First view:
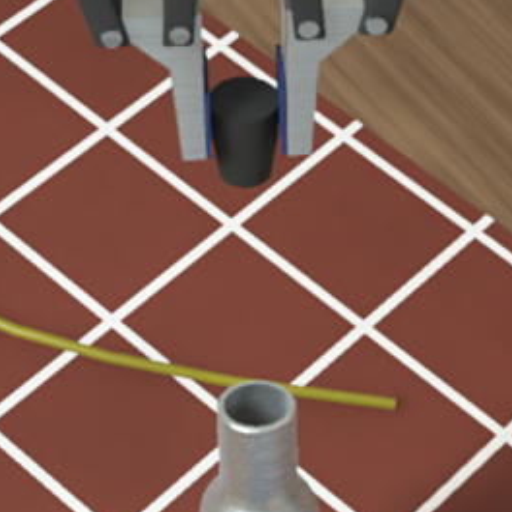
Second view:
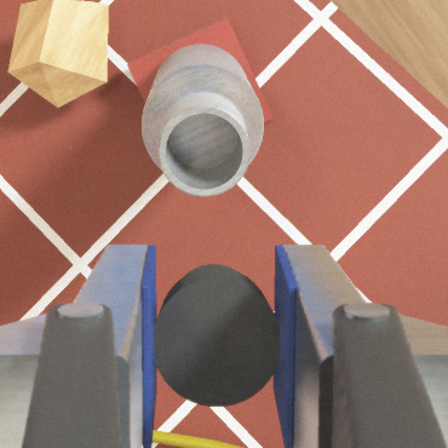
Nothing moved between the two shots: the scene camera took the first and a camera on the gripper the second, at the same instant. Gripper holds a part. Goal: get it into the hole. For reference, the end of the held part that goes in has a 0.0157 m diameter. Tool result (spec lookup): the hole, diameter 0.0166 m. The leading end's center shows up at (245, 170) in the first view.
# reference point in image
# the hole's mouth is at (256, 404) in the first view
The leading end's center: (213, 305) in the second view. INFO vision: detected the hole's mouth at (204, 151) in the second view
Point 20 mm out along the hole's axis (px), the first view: (254, 343)
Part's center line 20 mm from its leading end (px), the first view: (244, 106)
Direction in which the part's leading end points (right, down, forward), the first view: [0.05, 0.73, 0.68]
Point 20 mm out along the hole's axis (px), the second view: (205, 170)
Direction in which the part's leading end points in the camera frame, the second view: [0.00, -0.03, 1.00]
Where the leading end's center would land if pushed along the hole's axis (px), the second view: (207, 206)
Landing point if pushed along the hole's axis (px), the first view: (251, 374)
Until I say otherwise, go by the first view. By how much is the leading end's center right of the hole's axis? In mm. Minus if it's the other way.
-1.1
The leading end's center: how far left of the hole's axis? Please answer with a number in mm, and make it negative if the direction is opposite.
1.1
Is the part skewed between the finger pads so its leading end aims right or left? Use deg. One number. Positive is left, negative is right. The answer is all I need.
0
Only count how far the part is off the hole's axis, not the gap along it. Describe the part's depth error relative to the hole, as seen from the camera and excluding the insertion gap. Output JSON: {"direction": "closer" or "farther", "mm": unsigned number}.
{"direction": "farther", "mm": 12.0}
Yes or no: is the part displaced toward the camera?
No
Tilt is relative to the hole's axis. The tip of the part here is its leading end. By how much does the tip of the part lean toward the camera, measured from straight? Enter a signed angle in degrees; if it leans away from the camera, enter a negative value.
-7°
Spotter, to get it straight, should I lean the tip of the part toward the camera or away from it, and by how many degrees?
Toward the camera, 7°
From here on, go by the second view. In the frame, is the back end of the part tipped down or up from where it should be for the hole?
up
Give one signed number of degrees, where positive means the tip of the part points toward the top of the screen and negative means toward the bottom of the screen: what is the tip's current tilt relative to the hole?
-7
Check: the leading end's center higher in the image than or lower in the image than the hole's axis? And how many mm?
Lower, 12.0 mm
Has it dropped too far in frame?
Yes
